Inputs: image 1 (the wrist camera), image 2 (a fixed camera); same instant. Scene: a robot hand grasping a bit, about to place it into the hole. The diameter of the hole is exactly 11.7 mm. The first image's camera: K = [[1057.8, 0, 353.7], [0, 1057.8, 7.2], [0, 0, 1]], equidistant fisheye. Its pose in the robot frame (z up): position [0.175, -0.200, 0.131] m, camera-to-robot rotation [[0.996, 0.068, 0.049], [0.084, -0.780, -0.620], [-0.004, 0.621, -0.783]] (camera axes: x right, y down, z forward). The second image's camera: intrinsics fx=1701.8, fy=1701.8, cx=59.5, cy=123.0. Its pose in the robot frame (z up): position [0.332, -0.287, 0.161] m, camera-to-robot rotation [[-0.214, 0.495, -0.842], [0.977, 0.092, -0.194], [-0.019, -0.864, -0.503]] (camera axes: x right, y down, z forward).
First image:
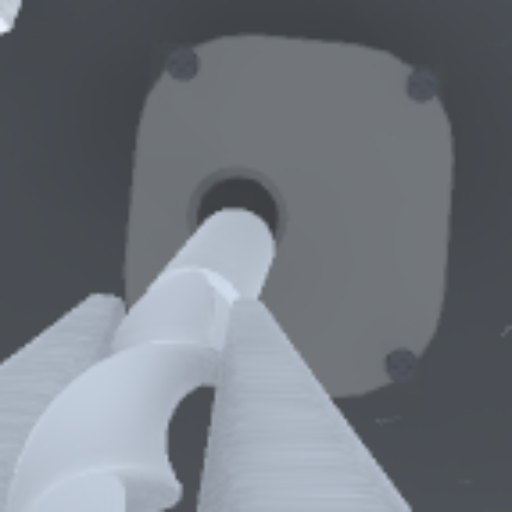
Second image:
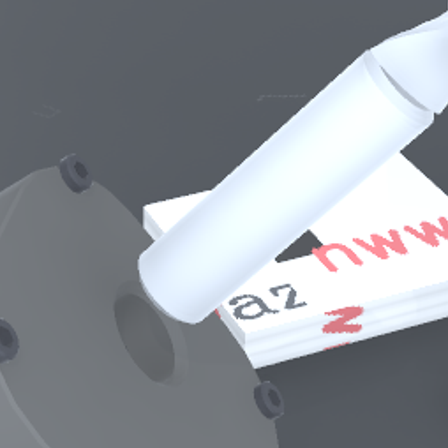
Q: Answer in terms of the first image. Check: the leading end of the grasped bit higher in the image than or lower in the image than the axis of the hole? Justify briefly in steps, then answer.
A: Leading end at [235, 246], hole at [237, 216]
Gap along the axis ≈ 5.6 mm
Pushed straight in, it lands at [236, 245]
Its miss has a component of 29.0 px down in the image
Scale that way ≈ 7.12 px/mm
Offset = 29.0 / 7.12 = 4.1 mm
=> Lower
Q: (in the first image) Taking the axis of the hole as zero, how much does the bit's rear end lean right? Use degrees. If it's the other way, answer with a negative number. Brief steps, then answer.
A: Leading end at [235, 246]
50 mm back along its center line: [173, 351]
If it were straight, that would be at [221, 252]
The difference has a component of 48.8 px left
At about 11.37 px/mm, that's 48.8 / 11.37 = 4.3 mm
Its rear end leans asin(4.3 / 50) = 5° that way, so its leading end points right
=> -5
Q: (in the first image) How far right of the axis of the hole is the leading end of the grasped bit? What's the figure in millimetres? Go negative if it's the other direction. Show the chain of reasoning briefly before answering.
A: Leading end at [235, 246], hole at [237, 216]
Gap along the axis ≈ 5.6 mm
Pushed straight in, it lands at [236, 245]
Its miss has a component of 0.5 px left
Scale that way ≈ 7.16 px/mm
Offset = 0.5 / 7.16 = 0.1 mm
=> -0.1
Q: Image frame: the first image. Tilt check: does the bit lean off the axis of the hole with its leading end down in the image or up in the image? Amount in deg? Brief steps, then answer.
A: Leading end at [235, 246]
50 mm back along its center line: [173, 351]
If it were straight, that would be at [221, 252]
The difference has a component of 101.2 px down in the image
At about 11.25 px/mm, that's 101.2 / 11.25 = 9.0 mm
Its rear end leans asin(9.0 / 50) = 10° that way, so its leading end points up in the image
=> 10 deg up
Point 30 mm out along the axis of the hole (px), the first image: [231, 212]
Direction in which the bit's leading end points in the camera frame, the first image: [0.00, 0.03, 1.00]
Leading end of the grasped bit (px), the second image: [166, 291]
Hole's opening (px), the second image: [151, 333]
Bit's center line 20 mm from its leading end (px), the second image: [282, 189]
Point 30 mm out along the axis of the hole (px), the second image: [356, 226]
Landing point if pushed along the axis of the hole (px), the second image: [130, 310]
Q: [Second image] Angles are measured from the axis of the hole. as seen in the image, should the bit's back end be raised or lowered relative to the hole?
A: it should be lowered.
